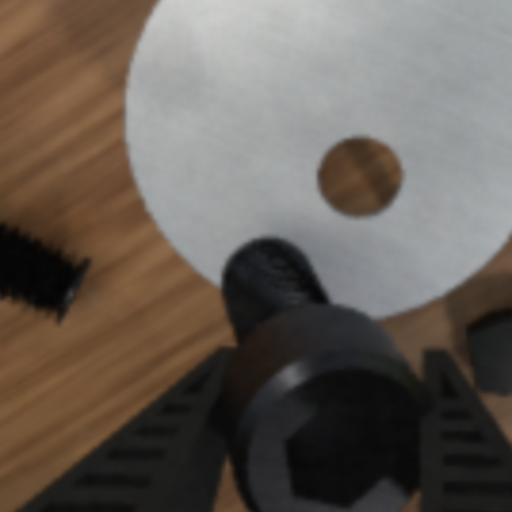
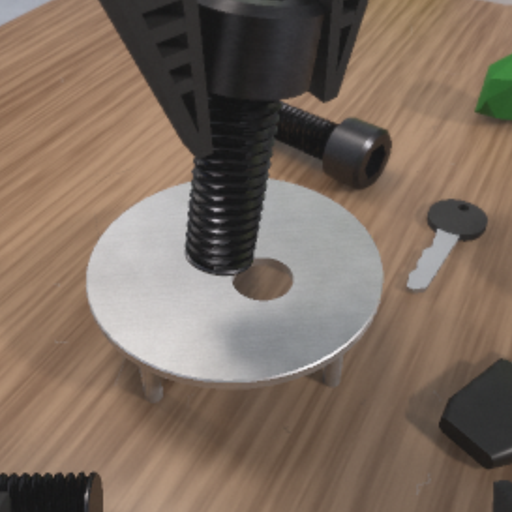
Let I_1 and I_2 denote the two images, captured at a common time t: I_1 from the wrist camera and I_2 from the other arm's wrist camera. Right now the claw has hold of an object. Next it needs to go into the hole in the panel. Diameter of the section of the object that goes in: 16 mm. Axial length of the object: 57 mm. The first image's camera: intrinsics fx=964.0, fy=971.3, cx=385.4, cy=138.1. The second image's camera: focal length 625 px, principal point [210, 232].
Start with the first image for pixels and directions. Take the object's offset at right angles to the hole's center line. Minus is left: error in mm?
-17.1 mm

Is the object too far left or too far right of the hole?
left

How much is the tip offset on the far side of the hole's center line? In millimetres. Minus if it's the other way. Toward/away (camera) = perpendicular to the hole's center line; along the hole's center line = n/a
10.2

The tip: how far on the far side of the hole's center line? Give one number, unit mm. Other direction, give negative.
10.2

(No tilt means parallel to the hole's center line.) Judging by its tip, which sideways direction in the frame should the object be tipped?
Right

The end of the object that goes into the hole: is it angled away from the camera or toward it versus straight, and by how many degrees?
Away from the camera, 3°

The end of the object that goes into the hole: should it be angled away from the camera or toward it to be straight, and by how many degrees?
Toward the camera, 3°

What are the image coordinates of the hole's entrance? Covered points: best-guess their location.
[360, 177]

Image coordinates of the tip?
[265, 279]

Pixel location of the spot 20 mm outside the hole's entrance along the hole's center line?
[365, 214]

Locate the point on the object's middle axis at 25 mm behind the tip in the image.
[291, 340]

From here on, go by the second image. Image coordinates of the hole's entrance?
[262, 278]

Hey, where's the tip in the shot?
[218, 256]

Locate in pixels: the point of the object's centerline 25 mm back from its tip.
[233, 155]

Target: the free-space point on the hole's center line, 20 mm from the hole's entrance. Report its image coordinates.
[262, 220]

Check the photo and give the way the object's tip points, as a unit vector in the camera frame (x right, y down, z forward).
[-0.11, 0.84, 0.54]

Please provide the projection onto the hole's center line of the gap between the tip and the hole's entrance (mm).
23.7

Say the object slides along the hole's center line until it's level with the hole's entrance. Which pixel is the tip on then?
[222, 327]

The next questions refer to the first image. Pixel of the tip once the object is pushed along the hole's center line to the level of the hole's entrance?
[271, 228]

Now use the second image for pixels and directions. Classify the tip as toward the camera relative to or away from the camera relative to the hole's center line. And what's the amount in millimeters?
16.9 mm toward
